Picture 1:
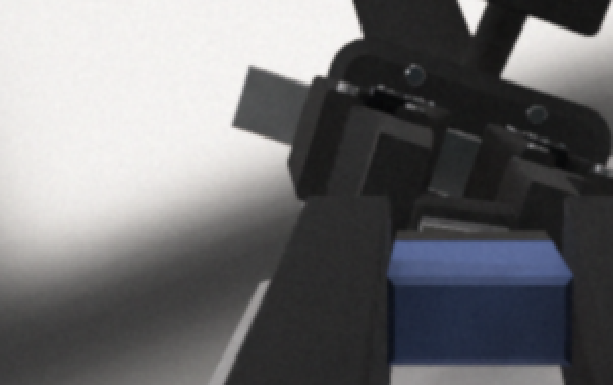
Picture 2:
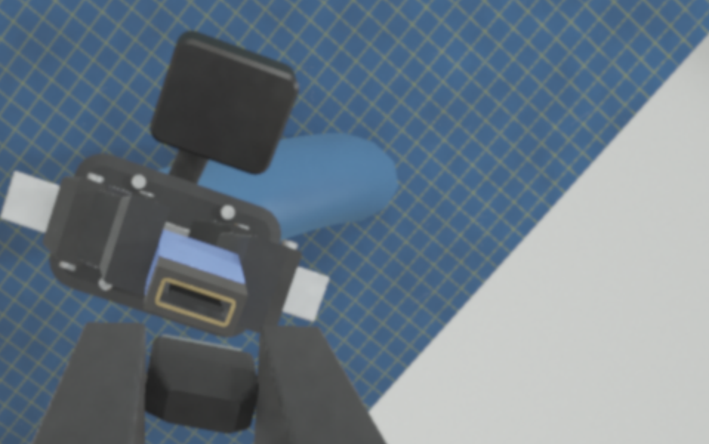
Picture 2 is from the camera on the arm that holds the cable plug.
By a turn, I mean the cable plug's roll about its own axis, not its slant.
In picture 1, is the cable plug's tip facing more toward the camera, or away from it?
Toward
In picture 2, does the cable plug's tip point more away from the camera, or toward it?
Away
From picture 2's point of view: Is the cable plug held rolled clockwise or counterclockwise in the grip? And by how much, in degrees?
Clockwise, 10°
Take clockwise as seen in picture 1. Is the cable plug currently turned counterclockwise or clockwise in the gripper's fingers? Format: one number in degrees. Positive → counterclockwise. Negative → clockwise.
10
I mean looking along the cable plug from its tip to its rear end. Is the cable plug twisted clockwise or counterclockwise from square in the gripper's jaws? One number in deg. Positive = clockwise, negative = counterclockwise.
-10
